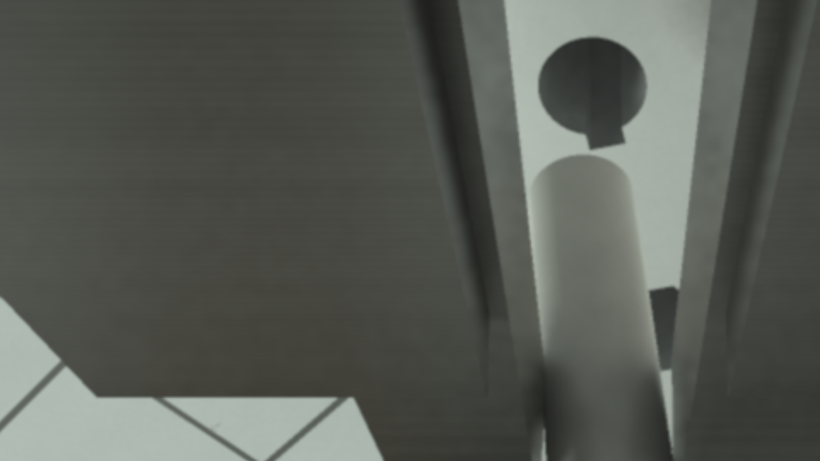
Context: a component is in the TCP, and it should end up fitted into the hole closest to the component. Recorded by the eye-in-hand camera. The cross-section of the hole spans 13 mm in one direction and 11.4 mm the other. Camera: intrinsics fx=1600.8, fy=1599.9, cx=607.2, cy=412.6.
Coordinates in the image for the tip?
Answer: (581, 198)
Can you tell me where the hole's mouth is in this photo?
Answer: (592, 87)
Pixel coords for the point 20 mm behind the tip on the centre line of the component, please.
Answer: (595, 335)
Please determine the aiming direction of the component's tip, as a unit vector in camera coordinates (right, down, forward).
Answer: [-0.08, -0.69, 0.72]
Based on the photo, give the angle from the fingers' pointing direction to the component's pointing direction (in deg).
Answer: 62
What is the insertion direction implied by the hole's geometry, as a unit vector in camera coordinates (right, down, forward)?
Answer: [0.00, -0.64, 0.77]
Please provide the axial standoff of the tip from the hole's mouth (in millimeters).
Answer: 20.4
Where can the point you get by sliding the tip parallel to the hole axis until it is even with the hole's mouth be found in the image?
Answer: (583, 94)
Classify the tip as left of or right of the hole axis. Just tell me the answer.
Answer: left
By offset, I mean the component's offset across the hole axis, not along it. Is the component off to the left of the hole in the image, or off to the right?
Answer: It's off to the left.
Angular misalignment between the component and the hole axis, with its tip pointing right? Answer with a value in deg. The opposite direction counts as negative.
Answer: -4
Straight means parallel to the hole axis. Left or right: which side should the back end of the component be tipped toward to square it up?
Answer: Left
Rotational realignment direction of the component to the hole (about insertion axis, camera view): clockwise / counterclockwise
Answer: counterclockwise
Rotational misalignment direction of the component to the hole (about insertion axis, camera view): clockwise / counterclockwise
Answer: clockwise
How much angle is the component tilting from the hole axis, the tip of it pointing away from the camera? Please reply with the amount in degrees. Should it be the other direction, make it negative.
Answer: -4
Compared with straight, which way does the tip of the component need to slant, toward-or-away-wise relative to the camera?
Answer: Away from the camera
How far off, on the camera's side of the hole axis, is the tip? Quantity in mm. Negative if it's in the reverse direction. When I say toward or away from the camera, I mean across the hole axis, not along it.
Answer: -0.9
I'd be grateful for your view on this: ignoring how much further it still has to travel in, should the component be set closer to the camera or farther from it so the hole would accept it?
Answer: closer
